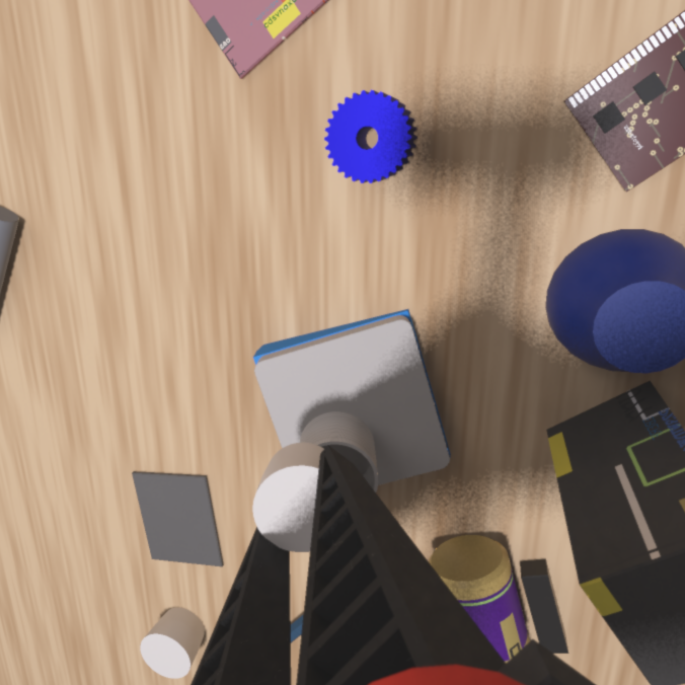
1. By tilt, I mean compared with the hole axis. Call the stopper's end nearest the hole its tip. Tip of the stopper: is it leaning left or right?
Left.
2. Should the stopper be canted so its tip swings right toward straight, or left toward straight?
Right
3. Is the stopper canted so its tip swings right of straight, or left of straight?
Left
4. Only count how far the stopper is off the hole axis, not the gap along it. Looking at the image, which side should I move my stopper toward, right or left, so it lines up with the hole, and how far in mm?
Right, 12.1 mm
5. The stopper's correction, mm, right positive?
12.1 mm
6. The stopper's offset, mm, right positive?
-12.1 mm
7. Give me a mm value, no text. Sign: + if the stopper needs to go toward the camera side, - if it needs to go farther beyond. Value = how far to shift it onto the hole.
-6.3
